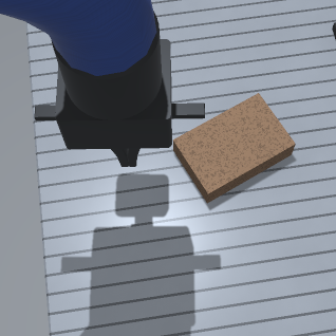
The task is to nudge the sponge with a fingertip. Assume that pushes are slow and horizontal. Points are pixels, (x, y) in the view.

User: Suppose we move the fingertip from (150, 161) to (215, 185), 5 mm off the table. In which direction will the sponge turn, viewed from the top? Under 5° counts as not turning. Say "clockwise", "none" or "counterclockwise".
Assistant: counterclockwise
